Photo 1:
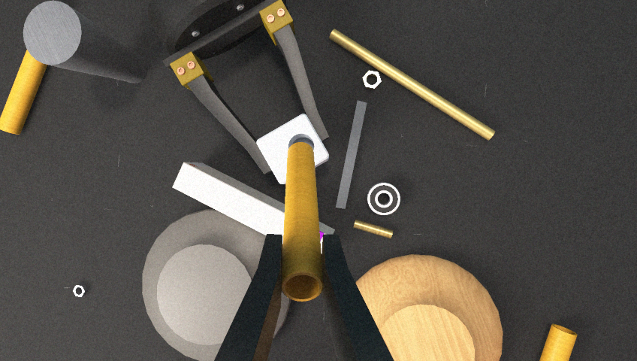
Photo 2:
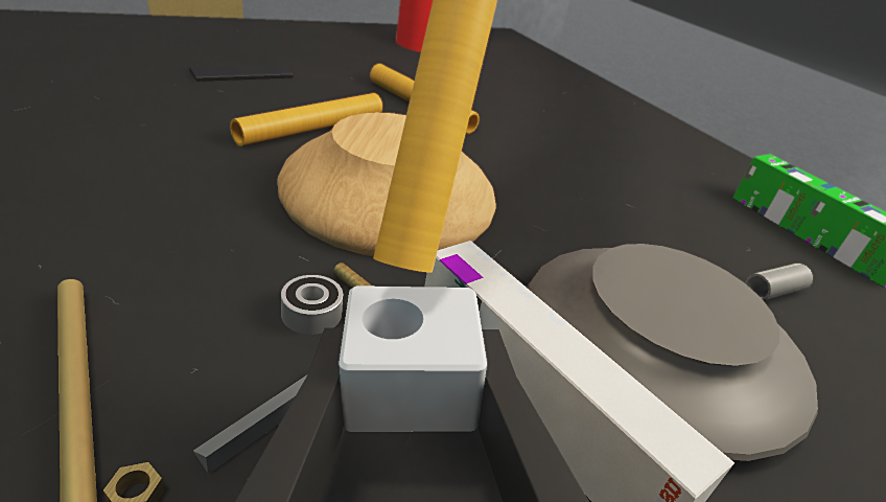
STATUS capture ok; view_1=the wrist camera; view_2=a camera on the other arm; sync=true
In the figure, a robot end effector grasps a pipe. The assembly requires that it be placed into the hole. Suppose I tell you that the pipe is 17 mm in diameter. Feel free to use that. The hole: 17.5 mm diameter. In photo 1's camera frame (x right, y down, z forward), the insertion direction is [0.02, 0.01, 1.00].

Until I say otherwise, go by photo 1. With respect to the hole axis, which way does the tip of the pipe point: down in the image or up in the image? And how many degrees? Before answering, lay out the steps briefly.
Tip at (300, 154)
50 mm back along its center line: (301, 197)
If it were straight, that would be at (294, 146)
The difference has a component of 50.8 px down in the image
At about 1.92 px/mm, that's 50.8 / 1.92 = 26.5 mm
Its tail end leans asin(26.5 / 50) = 32° that way, so its tip points up in the image
Answer: 32° up

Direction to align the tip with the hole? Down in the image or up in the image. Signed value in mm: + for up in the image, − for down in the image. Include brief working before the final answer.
Tip at (300, 154), hole at (301, 146)
Gap along the axis ≈ 14.8 mm
Pushed straight in, it lands at (302, 155)
Its miss has a component of 9.2 px down in the image
Scale that way ≈ 1.48 px/mm
Offset = 9.2 / 1.48 = 6.2 mm
Answer: 6.2
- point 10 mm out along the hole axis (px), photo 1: (300, 145)
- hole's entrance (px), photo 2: (392, 318)
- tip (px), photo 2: (403, 264)
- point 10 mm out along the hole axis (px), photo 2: (393, 290)
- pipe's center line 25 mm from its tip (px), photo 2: (423, 177)
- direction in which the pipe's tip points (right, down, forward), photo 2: [-0.23, 0.97, 0.06]
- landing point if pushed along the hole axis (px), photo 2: (402, 305)

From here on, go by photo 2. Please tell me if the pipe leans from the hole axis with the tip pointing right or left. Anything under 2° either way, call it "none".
left

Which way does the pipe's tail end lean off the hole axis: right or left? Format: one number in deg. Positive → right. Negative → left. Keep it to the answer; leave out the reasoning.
12
